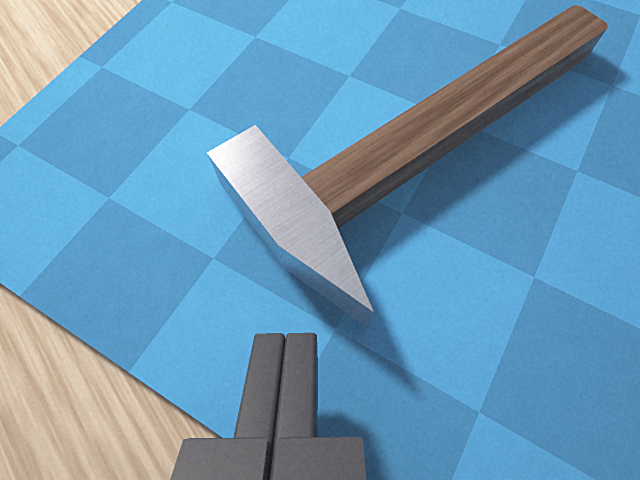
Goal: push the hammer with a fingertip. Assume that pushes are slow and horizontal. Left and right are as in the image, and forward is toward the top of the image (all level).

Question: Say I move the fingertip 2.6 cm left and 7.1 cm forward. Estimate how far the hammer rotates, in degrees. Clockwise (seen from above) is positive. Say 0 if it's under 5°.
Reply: 8

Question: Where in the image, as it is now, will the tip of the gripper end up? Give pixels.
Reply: (227, 168)

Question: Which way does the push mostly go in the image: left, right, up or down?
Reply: up
